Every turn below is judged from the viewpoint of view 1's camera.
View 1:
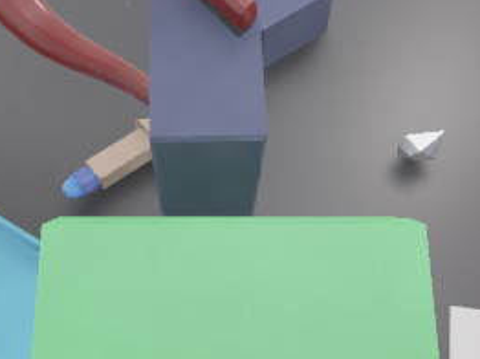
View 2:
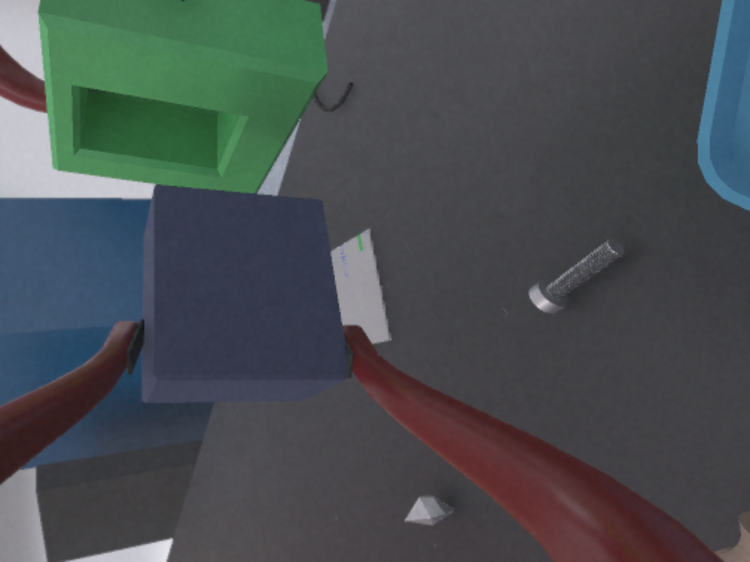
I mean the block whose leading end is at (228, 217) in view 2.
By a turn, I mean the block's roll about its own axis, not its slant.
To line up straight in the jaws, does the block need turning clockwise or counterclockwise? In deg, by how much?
clockwise, 14°
